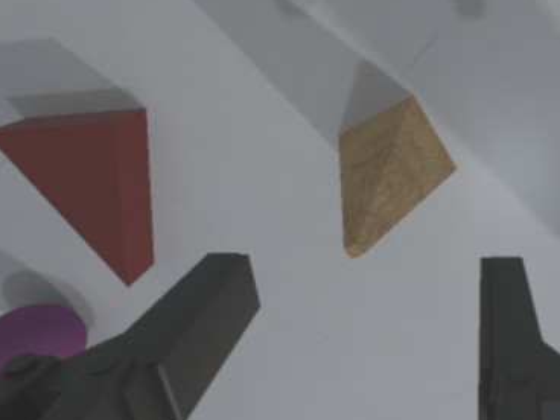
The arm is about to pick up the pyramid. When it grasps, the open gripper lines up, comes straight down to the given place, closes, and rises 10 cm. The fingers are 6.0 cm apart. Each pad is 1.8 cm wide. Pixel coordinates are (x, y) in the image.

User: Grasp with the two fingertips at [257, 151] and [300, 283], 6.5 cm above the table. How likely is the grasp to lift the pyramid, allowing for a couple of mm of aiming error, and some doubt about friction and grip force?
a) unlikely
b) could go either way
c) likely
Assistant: a
